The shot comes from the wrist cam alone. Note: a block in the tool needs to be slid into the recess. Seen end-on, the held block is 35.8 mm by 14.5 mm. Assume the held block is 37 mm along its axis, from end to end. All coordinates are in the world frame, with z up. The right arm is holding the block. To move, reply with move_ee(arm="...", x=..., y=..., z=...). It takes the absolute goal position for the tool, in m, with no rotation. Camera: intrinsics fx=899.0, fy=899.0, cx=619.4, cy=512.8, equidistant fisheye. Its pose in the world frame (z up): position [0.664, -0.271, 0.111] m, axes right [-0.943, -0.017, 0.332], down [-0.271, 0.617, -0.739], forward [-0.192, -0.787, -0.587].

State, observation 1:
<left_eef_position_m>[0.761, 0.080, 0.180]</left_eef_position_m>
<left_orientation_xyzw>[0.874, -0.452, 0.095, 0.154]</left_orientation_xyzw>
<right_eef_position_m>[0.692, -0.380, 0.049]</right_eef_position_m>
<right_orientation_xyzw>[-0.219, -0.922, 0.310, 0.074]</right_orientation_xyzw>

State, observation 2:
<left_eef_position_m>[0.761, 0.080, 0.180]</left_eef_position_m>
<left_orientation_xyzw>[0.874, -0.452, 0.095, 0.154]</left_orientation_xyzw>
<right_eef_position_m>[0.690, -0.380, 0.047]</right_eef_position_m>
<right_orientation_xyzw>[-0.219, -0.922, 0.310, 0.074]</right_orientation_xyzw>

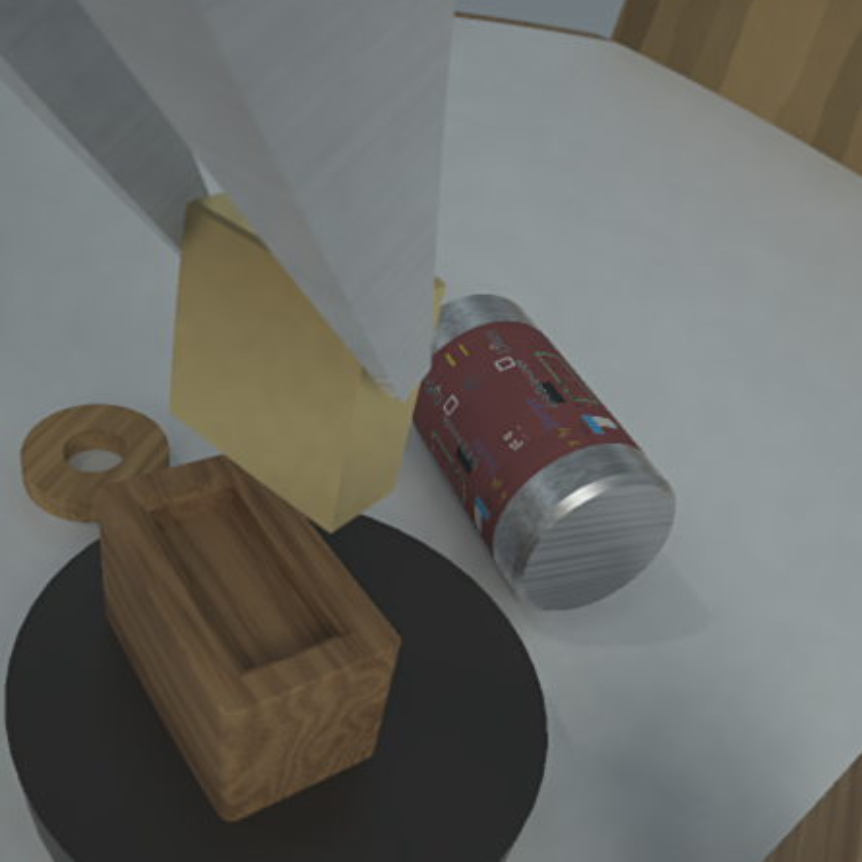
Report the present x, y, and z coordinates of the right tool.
[0.690, -0.380, 0.047]
